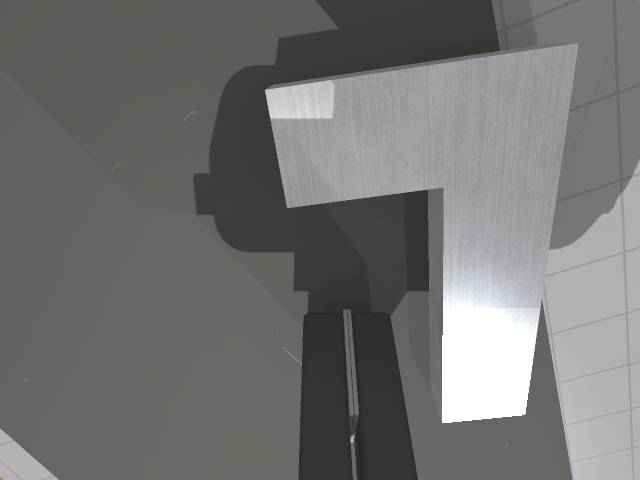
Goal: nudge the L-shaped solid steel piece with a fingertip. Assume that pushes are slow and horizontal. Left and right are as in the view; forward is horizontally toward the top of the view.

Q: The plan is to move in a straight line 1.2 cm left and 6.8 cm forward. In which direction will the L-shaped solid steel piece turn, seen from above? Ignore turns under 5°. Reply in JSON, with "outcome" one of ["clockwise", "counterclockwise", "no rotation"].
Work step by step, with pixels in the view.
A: The push goes from [345, 326] to [306, 113].
In the view, it goes mostly up.
The center of mass is at [454, 236].
The push's line passes left of the center of mass.
Pushing up, left of the center of mass, turns it clockwise.
Answer: {"outcome": "clockwise"}

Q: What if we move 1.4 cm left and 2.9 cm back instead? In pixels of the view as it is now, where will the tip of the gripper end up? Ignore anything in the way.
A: [305, 390]

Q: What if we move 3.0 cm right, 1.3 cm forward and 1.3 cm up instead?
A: [454, 319]

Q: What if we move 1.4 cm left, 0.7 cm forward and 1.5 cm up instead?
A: [301, 341]
